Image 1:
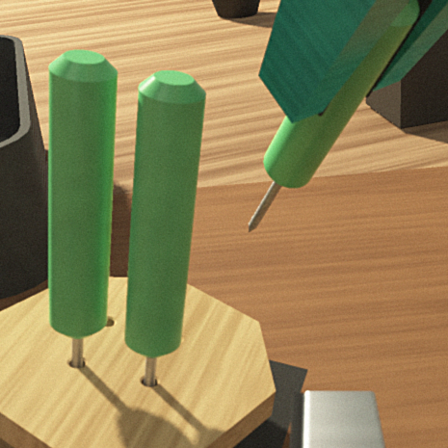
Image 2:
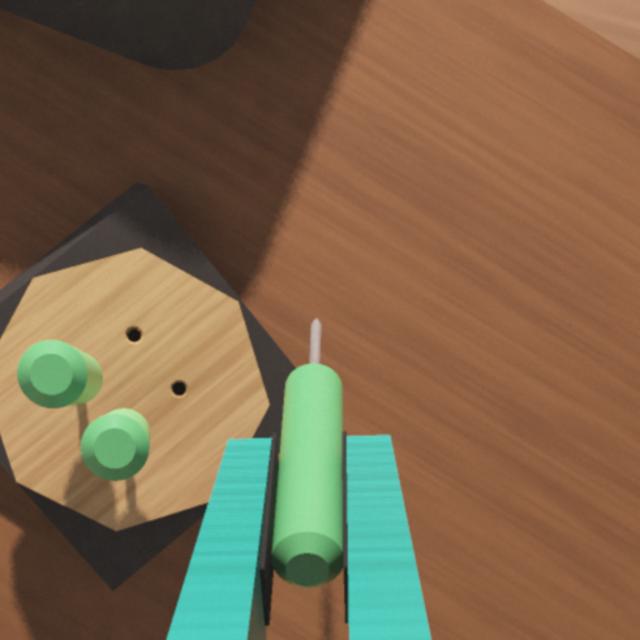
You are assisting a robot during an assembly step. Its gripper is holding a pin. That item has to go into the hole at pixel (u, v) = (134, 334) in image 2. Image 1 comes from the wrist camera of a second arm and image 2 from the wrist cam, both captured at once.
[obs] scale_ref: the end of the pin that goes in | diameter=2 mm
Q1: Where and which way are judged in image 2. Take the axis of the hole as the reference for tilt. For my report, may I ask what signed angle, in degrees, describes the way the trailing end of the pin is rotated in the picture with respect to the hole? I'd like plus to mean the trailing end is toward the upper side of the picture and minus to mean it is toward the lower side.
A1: -30°
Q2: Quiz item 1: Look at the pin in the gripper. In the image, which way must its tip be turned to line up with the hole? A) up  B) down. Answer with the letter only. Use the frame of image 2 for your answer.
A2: B
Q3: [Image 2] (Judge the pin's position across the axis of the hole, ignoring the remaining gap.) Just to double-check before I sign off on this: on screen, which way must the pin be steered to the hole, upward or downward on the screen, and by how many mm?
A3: Downward, 2.9 mm
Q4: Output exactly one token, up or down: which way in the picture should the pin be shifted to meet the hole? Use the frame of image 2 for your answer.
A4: down
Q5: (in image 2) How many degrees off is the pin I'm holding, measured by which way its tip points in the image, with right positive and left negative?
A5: 9°
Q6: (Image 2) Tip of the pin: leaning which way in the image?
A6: Right
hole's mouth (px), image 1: [107, 321]
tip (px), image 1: [249, 231]
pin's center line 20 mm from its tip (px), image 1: [277, 184]
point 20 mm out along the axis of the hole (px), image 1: [111, 233]
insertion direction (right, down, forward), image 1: [-0.17, 0.83, 0.52]
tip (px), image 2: [316, 318]
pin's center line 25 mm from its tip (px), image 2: [314, 383]
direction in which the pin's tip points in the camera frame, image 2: [0.00, -0.57, 0.82]
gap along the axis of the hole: 10.6 mm
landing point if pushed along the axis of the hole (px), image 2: [308, 322]
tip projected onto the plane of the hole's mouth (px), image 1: [243, 272]
